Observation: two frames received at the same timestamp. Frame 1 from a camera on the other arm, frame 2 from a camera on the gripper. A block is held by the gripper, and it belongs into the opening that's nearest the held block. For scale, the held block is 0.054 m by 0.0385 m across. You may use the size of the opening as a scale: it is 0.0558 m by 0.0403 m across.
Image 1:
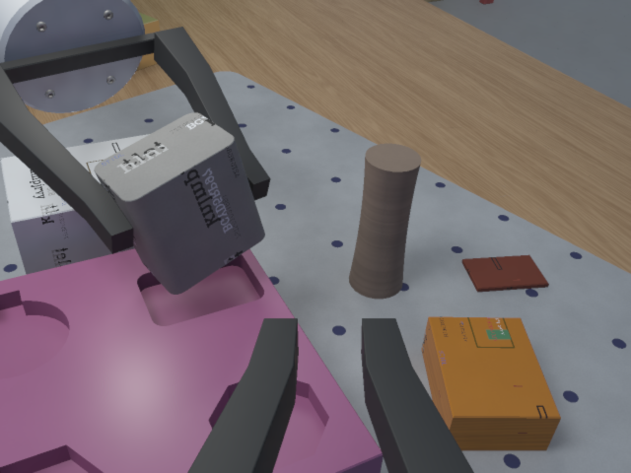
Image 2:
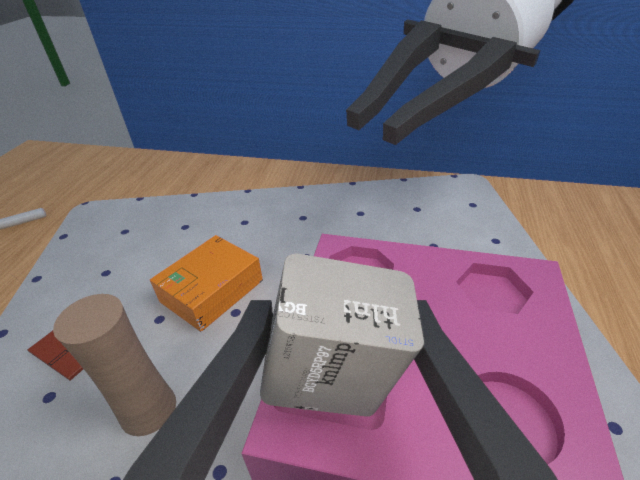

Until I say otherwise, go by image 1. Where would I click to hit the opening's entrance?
[200, 286]
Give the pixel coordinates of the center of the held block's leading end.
[203, 247]
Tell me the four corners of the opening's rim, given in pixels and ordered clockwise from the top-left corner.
[134, 276], [238, 249], [268, 296], [155, 329]
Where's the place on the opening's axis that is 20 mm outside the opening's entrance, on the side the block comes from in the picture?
[198, 254]
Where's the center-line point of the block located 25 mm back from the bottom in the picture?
[187, 208]
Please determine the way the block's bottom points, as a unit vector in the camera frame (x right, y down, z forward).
[0.18, 0.71, 0.68]
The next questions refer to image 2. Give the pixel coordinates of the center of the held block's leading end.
[320, 371]
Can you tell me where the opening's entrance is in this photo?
[333, 383]
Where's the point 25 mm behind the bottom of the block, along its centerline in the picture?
[332, 343]
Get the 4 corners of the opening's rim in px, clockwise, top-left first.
[292, 342], [391, 359], [382, 432], [269, 409]
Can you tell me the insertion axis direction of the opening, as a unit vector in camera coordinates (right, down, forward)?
[0.02, 0.75, 0.66]
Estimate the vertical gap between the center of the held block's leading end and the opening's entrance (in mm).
18.9
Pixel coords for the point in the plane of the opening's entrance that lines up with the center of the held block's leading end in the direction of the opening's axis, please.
[322, 392]
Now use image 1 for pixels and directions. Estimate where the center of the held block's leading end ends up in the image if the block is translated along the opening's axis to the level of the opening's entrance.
[205, 276]
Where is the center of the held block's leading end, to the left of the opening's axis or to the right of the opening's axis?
right
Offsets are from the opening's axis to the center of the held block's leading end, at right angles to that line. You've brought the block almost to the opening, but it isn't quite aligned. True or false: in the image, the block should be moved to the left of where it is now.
True
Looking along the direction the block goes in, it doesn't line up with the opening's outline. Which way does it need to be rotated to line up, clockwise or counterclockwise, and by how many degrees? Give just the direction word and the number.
clockwise 12
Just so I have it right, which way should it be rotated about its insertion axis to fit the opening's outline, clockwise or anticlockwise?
Clockwise
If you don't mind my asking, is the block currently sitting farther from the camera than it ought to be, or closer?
farther
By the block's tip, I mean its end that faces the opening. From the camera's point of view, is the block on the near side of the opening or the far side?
The far side.
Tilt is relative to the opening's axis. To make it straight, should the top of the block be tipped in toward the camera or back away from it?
It should be tipped 4 degrees back away from the camera.
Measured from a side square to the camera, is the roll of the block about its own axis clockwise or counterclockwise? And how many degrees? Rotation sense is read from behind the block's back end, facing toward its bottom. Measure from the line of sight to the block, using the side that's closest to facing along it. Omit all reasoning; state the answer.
16° counterclockwise
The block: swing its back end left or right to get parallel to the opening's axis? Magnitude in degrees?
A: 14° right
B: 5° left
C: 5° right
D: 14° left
A
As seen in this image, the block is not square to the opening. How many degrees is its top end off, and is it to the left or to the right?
14 degrees, to the left
